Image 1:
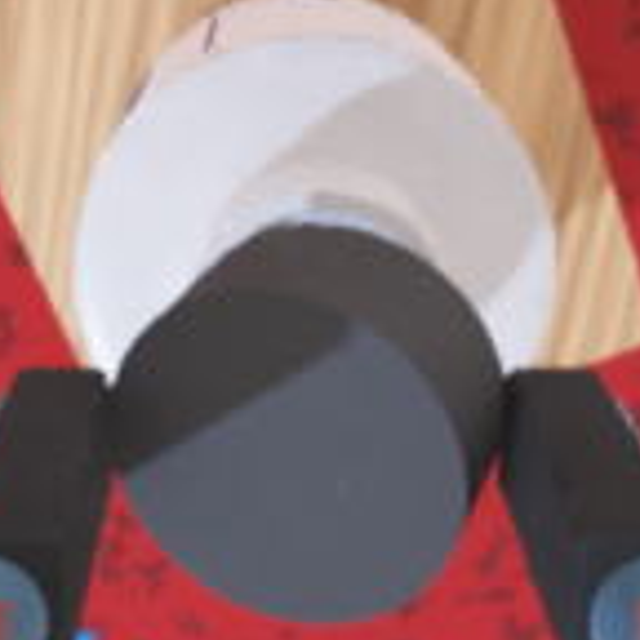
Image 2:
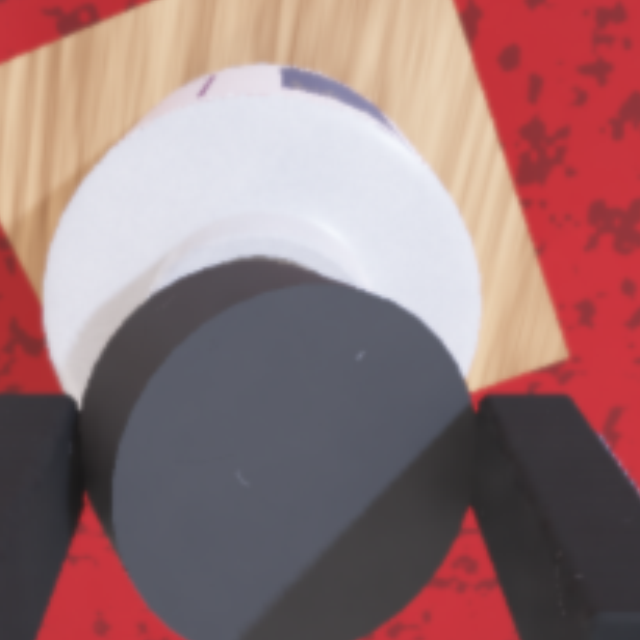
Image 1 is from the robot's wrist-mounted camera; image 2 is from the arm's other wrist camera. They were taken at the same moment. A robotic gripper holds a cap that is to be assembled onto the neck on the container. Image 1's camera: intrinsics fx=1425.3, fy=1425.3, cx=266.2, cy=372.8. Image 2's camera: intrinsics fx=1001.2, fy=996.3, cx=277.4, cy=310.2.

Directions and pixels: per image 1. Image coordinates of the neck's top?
[318, 318]

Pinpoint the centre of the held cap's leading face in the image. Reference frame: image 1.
[336, 385]

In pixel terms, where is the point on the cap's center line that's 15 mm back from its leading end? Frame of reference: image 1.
[290, 449]

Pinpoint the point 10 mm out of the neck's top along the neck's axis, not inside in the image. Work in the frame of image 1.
[321, 344]

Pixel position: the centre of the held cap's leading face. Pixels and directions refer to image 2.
[246, 426]

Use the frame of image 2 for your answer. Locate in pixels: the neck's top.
[260, 353]

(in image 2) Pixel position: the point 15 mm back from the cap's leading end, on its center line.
[295, 468]

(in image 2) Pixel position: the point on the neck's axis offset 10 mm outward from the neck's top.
[258, 381]

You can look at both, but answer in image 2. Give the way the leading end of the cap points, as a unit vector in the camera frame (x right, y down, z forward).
[-0.37, -0.18, 0.91]

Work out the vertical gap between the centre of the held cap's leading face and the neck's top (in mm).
24 mm

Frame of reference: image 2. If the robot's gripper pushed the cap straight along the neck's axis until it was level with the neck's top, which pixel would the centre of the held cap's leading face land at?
[251, 353]

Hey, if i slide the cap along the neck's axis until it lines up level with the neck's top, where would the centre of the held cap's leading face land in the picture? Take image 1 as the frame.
[328, 318]

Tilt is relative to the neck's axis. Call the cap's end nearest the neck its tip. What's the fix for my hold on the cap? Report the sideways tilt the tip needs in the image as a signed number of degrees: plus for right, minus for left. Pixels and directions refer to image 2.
21°

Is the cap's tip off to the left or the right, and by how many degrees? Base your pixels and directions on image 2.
The left, 21°

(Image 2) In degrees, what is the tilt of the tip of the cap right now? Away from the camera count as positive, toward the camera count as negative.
+9°

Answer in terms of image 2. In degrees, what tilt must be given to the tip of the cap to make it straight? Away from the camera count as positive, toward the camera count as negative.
-9°

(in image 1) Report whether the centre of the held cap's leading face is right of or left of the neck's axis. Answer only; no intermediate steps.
right

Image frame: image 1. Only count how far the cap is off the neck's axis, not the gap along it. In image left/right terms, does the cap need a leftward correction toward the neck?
Yes

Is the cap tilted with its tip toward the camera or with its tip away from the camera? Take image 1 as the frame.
It's tilted 5° with its tip toward the camera.
